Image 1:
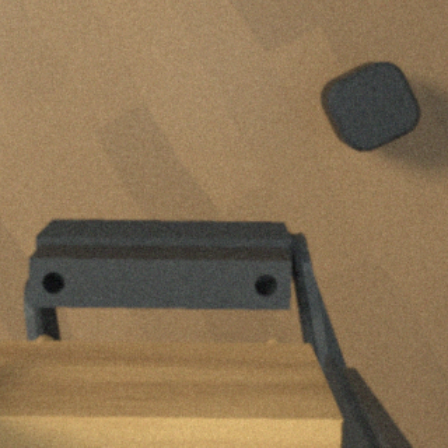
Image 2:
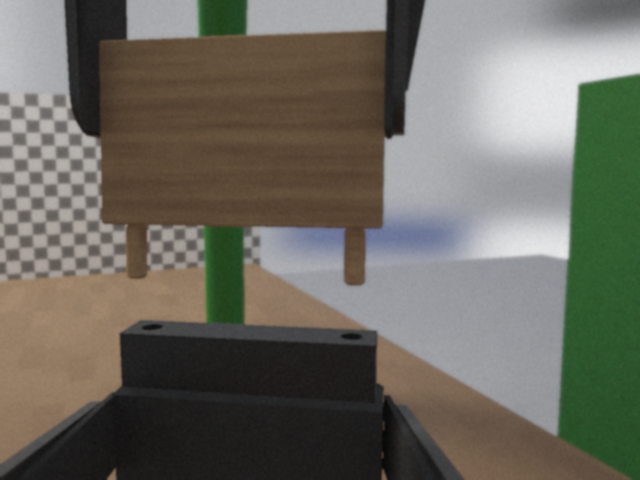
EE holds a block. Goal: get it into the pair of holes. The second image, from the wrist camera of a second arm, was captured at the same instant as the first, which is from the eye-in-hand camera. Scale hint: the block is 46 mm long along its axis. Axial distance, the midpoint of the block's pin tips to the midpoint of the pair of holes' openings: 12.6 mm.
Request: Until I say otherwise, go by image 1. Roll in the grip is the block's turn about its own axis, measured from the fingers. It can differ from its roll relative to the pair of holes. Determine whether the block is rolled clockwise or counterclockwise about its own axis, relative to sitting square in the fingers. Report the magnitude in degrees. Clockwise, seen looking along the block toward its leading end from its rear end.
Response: 0°
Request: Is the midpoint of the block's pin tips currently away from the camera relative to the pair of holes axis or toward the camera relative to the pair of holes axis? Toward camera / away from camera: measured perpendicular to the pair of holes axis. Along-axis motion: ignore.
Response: away
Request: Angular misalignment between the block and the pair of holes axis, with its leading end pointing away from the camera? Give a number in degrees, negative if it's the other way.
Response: +4
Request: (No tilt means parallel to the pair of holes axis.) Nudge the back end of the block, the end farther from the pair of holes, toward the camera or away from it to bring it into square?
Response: Away from it
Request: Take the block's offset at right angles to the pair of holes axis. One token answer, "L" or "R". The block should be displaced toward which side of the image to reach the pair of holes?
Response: L
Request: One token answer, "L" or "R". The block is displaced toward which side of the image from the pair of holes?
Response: R
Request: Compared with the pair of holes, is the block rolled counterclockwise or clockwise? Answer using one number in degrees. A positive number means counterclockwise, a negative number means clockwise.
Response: 0
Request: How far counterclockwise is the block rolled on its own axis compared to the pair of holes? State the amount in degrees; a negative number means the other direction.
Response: 0
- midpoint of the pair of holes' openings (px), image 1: [159, 284]
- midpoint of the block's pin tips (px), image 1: [160, 346]
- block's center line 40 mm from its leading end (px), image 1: [142, 432]
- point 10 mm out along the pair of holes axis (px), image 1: [156, 299]
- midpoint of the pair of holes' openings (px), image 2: [249, 331]
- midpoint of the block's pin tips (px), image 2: [242, 281]
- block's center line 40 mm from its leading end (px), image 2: [242, 71]
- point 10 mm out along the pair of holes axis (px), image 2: [248, 285]
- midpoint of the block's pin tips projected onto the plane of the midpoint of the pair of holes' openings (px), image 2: [243, 344]
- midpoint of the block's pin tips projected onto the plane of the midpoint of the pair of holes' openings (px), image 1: [164, 324]
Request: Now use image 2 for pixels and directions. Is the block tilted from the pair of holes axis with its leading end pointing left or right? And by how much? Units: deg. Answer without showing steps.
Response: left, 1°
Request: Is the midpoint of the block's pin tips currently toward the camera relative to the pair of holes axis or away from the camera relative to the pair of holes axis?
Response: toward
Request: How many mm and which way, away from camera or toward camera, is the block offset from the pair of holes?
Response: 8.3 mm toward the camera.
